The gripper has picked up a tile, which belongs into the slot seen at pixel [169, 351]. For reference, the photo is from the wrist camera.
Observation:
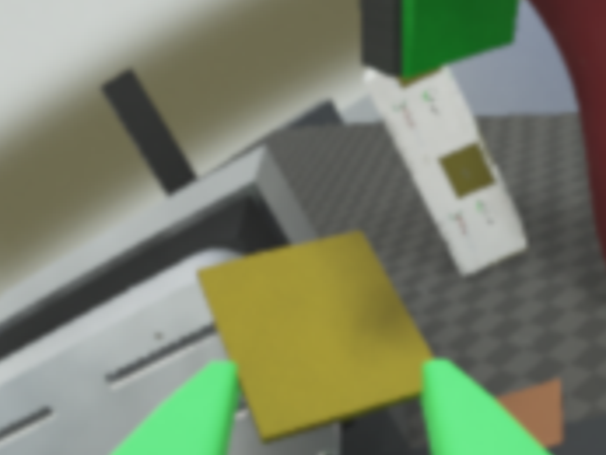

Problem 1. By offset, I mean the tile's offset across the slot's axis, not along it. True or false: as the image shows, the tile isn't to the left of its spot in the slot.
True
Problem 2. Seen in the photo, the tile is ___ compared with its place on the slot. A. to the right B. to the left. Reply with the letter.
A
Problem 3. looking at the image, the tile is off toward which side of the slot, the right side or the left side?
the right side
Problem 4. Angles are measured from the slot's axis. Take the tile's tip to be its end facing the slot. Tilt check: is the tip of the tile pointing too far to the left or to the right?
left
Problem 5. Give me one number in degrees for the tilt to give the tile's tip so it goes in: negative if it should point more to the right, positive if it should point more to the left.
-29°
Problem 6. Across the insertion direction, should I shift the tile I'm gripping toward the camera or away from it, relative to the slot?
I should shift it away from the camera.
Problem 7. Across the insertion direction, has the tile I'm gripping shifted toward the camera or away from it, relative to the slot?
It has shifted toward the camera.
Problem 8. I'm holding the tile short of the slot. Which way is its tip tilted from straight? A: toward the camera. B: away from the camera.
A
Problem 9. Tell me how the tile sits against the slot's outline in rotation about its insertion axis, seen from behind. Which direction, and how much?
Clockwise, 28 degrees
